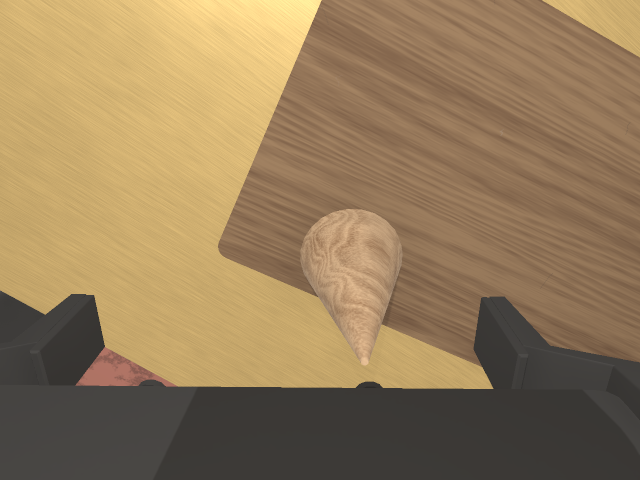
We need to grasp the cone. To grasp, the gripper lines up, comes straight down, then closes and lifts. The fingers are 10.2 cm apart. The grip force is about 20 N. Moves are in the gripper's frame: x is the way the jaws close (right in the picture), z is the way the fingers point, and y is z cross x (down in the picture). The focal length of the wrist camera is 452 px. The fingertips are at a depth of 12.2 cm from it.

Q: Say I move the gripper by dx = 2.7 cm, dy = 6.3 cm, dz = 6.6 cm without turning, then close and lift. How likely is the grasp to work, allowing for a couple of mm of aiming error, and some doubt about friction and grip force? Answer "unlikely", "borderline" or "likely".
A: borderline
